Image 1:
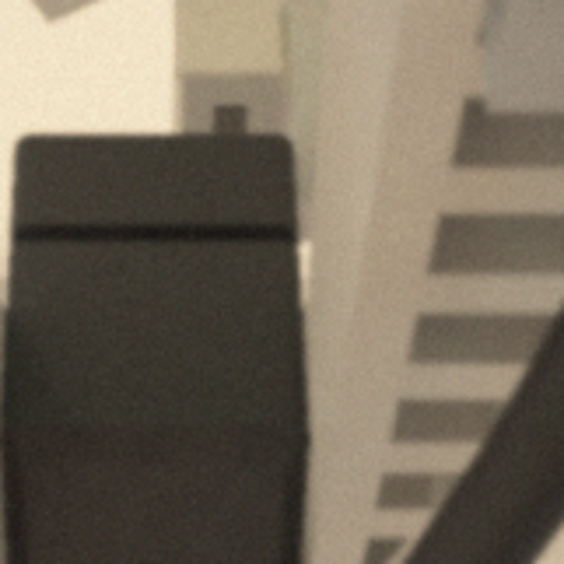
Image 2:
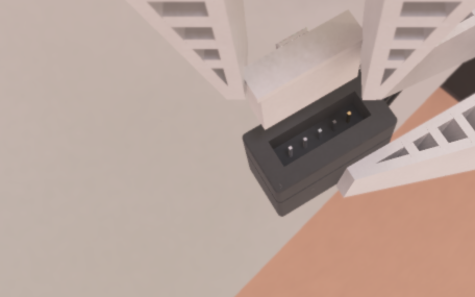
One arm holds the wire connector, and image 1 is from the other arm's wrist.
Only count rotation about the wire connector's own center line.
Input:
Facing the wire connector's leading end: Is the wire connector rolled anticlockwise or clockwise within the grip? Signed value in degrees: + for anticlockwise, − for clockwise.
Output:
-32
